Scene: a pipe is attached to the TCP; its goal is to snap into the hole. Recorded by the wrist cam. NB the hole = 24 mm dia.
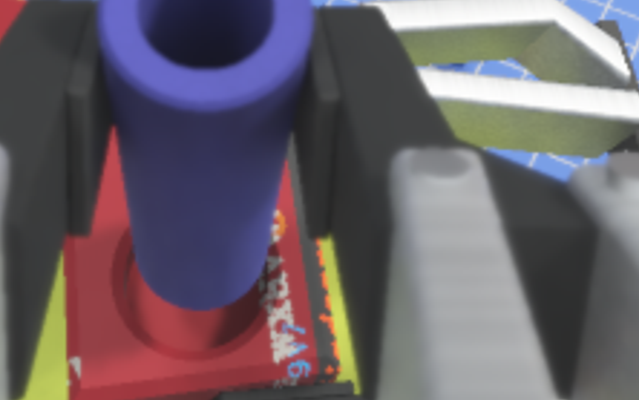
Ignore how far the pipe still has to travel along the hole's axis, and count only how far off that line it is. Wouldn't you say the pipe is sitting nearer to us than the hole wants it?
No
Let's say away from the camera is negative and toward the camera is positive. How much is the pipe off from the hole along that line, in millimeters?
-1.2 mm
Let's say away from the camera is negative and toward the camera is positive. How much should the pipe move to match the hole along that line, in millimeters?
+1.2 mm
